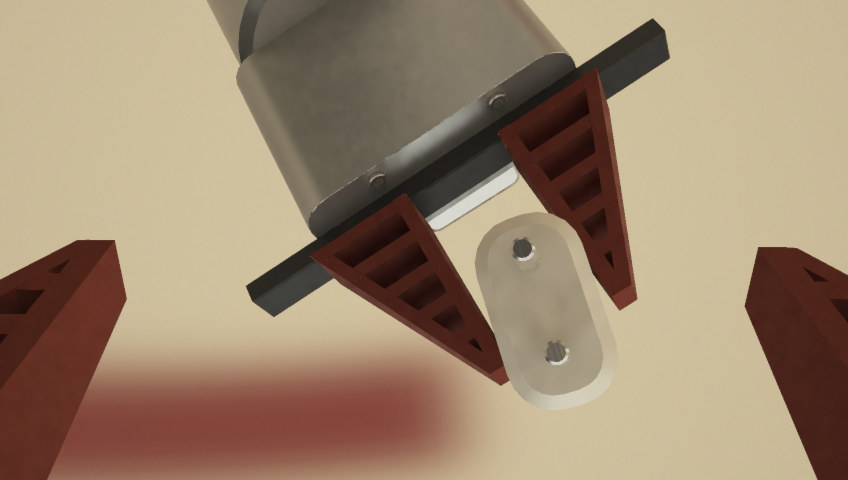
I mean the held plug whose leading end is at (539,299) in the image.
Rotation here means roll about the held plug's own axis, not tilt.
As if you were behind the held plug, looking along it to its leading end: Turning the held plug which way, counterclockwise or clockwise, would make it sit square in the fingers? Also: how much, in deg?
clockwise, 15°
